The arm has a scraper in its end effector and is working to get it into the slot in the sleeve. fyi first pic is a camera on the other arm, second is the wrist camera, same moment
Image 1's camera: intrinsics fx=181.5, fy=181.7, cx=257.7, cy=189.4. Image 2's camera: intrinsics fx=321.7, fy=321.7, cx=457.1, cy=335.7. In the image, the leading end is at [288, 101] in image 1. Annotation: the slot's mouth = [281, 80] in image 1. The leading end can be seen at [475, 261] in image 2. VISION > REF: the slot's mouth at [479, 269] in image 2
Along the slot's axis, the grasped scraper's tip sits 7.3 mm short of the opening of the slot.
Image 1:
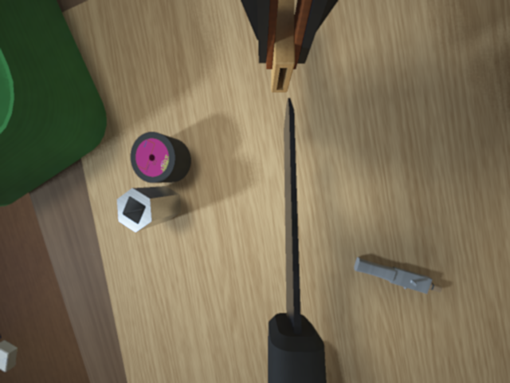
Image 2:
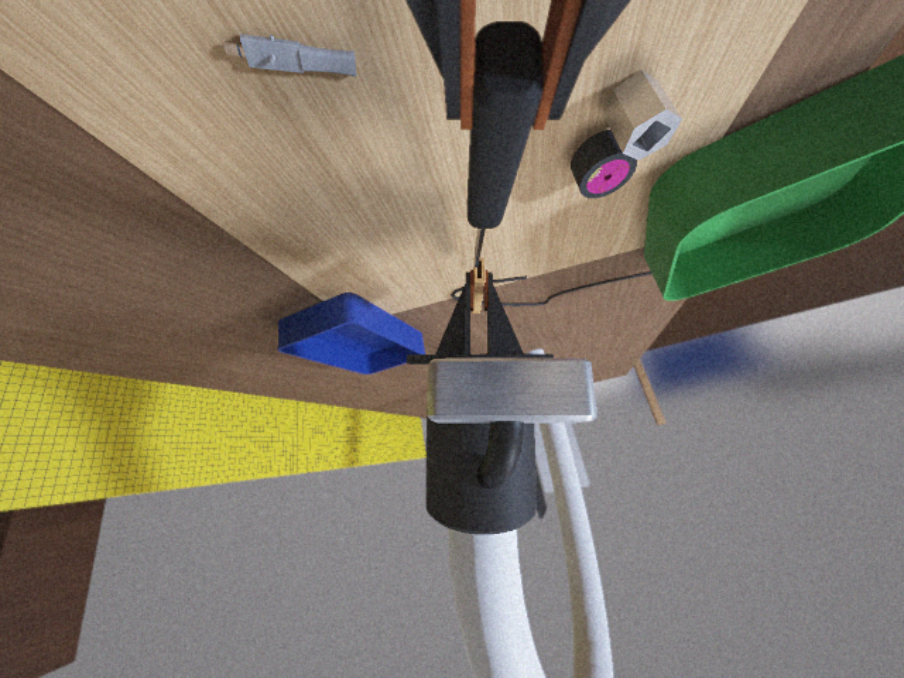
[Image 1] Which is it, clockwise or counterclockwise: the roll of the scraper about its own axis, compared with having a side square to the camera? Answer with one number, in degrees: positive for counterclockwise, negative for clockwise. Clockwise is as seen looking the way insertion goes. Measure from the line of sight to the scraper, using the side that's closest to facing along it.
-11

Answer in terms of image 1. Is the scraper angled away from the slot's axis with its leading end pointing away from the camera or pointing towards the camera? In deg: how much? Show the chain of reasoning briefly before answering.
If it were straight, the scraper would be seen about 61° from end-on
It's seen about 50° from end-on
Its rear end leans 61 - 50 = 11° towards the camera, so its leading end points away from the camera
=> Away, 11°

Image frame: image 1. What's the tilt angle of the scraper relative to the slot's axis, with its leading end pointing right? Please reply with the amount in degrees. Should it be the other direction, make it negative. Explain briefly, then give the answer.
Leading end at [288, 101]
50 mm back along its center line: [291, 242]
If it were straight, that would be at [288, 238]
The difference has a component of 2.2 px right
At about 3.1 px/mm, that's 2.2 / 3.1 = 0.7 mm
Its rear end leans asin(0.7 / 50) = 1° that way, so its leading end points left
=> -1

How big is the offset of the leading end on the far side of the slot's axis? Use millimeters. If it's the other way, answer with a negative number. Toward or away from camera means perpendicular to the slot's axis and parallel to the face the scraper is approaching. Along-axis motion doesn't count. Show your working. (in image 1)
Image 1: leading end at [288, 101], slot at [281, 80]
Image 2: leading end at [475, 261], slot at [479, 269]
Let g be the gap along the axis, d the offset away from image 1's camera, and s the offset to the right in image 1
s ≈ 2.4 mm
In image 1 it looks 7.0 mm out along the axis: 0.82 g + 0.57 d - 0.01 s = 7.0
In image 2 it looks 4.2 mm out along the axis: 0.43 g + 0.87 d - 0.23 s = 4.2
Solving: g = 7.3 mm, d = 1.9 mm
=> +1.9
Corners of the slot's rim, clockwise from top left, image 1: [279, 67], [288, 67], [283, 90], [276, 90]
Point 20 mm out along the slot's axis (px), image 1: [281, 133]
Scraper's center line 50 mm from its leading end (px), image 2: [480, 229]
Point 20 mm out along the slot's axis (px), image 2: [481, 253]
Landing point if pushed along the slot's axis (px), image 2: [475, 267]
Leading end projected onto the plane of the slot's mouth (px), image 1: [288, 82]
